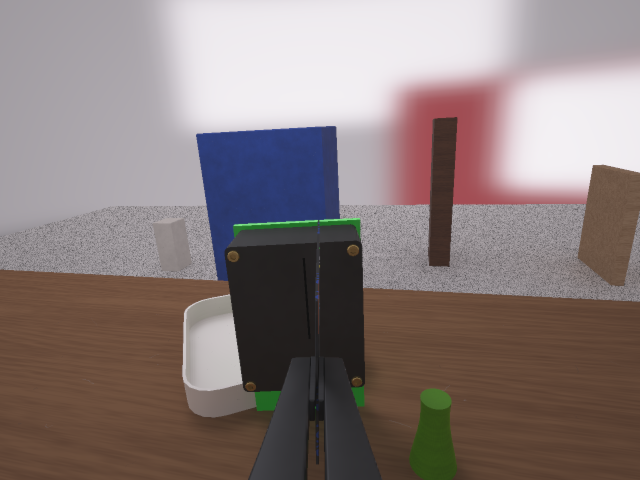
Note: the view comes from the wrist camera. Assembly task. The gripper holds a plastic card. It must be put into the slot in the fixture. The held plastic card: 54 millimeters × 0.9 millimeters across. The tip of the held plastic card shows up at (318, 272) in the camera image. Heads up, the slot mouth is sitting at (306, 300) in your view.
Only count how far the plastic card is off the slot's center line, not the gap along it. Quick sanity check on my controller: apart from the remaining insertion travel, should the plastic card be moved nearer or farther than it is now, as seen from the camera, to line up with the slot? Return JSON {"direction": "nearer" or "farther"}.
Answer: {"direction": "farther"}
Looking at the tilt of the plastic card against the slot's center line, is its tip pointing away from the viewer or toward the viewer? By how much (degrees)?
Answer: 0 deg
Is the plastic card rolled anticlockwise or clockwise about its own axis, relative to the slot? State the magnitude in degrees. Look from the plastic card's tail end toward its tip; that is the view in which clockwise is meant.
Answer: 3 deg clockwise
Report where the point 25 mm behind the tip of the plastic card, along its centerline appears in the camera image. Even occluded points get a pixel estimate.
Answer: (318, 294)
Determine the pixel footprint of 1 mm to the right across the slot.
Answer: 1.6
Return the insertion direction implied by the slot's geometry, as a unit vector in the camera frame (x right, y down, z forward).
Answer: [0.00, -0.30, 0.95]
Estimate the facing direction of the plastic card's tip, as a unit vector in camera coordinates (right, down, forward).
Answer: [0.00, -0.30, 0.95]
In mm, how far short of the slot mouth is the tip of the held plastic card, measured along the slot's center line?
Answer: 32.0 mm
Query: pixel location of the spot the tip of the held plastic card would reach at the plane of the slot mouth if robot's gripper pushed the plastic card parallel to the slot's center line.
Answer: (319, 252)
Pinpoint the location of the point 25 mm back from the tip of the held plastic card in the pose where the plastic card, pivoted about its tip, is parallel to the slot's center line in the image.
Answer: (318, 294)
